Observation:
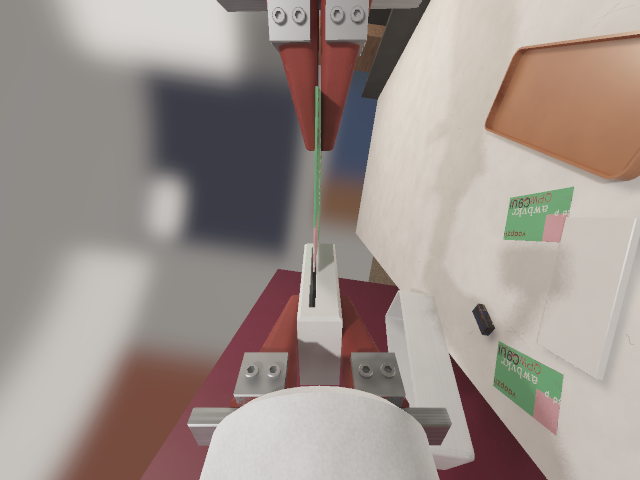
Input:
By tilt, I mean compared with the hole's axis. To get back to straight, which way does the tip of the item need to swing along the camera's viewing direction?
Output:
Away from the camera
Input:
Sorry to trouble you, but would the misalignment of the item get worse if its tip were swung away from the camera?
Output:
No
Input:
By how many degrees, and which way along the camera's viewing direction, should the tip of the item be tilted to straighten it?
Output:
2° away from the camera
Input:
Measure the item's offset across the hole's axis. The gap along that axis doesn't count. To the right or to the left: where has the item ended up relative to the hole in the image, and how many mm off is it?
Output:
To the right, 2.0 mm
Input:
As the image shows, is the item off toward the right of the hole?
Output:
Yes
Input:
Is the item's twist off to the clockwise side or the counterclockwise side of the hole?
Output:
clockwise
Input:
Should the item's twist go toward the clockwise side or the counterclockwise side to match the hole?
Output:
counterclockwise
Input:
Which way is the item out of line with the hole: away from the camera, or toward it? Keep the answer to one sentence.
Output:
It is out of line away from the camera.
